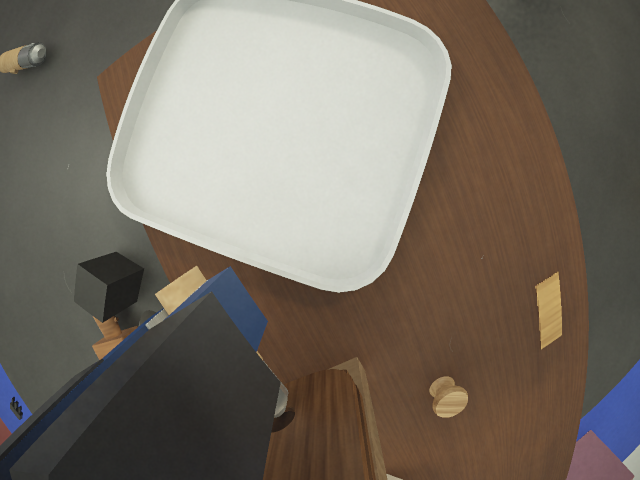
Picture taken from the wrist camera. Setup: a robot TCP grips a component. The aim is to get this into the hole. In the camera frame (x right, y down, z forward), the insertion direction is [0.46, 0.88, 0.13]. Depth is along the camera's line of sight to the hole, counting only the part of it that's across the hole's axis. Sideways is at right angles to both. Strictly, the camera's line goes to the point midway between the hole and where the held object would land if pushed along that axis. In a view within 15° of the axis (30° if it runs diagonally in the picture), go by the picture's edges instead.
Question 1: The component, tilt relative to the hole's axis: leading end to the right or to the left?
Right

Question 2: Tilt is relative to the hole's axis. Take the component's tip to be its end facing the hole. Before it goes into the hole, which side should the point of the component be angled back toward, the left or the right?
It should be angled back toward the left.

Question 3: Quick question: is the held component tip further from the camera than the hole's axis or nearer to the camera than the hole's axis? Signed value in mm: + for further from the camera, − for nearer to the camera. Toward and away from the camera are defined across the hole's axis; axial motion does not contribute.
4.4

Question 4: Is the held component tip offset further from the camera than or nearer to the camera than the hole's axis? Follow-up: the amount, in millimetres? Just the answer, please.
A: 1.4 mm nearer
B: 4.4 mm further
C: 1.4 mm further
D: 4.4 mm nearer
B

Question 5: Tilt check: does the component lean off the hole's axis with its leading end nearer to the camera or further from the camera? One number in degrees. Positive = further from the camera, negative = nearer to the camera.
0
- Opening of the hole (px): (278, 418)
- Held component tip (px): (278, 411)
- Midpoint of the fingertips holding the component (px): (206, 317)
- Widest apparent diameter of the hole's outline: 35 px
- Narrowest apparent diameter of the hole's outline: 19 px
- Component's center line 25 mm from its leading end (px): (242, 371)
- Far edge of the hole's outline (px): (273, 411)
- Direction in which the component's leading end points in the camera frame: [0.51, 0.84, 0.16]
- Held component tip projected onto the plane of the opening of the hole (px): (278, 411)
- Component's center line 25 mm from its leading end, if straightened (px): (246, 368)
